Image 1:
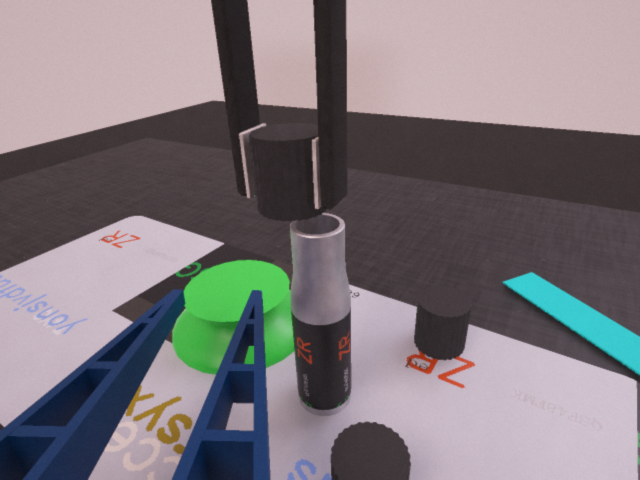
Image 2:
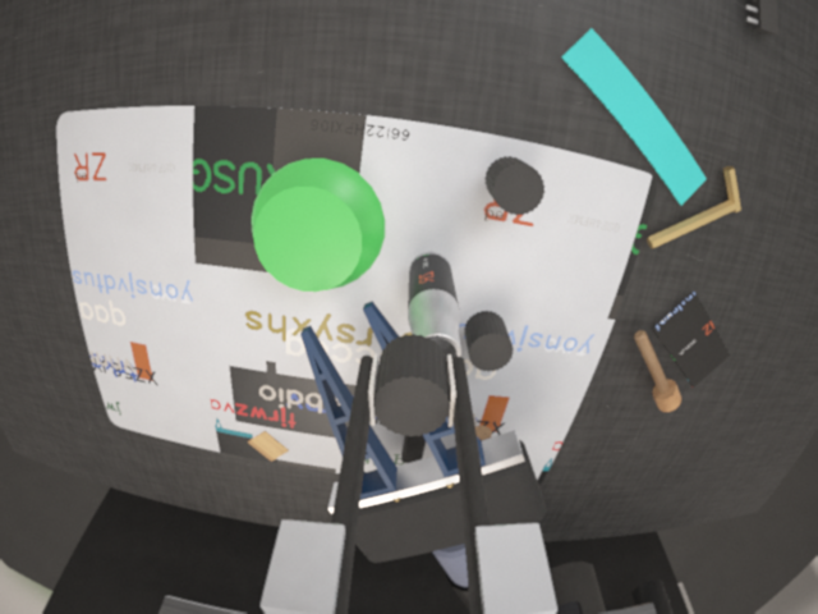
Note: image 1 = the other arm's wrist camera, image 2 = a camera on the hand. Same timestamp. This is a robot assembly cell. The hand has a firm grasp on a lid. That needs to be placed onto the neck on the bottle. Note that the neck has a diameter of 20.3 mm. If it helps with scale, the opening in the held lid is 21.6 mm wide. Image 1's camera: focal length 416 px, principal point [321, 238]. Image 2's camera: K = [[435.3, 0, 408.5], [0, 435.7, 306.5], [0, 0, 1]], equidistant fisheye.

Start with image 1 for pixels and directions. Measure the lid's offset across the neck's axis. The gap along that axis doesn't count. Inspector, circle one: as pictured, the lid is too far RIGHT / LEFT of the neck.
Left

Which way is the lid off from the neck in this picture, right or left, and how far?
Left, 8.3 mm

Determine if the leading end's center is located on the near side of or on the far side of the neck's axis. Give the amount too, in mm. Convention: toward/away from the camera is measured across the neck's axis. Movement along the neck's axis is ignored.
Far side, 4.8 mm

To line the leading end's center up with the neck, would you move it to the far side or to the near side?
Near side

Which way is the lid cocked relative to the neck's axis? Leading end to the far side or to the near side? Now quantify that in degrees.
Near side, 1 degree
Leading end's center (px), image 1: [293, 206]
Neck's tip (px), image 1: [317, 224]
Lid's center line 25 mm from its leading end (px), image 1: [288, 139]
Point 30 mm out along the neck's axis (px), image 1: [313, 143]
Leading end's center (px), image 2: [412, 363]
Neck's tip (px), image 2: [436, 356]
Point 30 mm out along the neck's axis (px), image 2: [440, 403]
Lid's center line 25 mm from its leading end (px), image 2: [411, 403]
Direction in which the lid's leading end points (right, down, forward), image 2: [0.03, -0.44, 0.90]
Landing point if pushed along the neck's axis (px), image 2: [413, 355]
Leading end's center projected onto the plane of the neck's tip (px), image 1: [294, 219]

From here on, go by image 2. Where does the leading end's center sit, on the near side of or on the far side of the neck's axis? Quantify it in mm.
Near side, 0.7 mm
